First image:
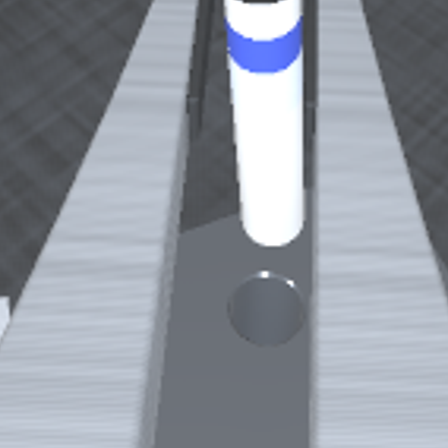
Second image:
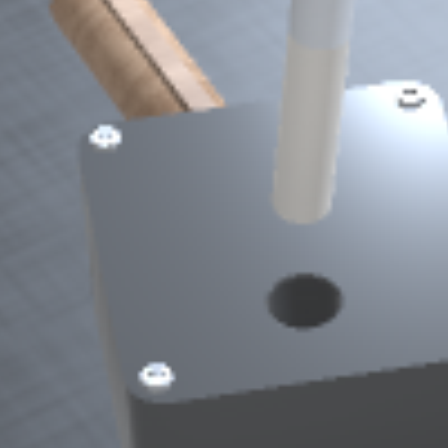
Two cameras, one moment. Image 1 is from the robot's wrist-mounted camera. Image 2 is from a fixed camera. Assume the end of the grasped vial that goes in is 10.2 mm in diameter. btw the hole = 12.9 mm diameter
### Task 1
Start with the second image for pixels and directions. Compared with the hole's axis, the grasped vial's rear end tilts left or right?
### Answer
Right

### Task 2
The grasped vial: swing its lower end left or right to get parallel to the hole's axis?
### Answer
Right

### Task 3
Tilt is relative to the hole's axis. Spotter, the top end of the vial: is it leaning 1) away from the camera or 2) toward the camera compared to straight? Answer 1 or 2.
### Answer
1

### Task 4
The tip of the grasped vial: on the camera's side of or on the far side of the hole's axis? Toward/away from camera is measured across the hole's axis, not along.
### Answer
Camera's side

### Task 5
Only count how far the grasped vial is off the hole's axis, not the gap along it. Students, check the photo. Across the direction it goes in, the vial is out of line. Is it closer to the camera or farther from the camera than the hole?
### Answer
Closer
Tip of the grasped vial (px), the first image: [273, 219]
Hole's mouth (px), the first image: [266, 308]
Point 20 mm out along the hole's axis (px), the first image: [274, 240]
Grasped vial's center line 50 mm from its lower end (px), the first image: [264, 30]
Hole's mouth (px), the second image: [304, 301]
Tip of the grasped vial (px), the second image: [300, 206]
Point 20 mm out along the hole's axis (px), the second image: [300, 217]
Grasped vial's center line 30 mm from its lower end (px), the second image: [316, 63]
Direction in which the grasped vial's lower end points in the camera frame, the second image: [-0.09, 0.75, 0.66]
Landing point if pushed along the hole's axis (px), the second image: [304, 306]
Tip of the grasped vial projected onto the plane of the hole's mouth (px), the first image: [264, 301]

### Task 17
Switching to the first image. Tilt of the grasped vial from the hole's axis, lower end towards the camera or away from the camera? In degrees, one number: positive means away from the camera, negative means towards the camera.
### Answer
+6.3

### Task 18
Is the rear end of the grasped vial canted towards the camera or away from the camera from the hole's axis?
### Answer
Towards
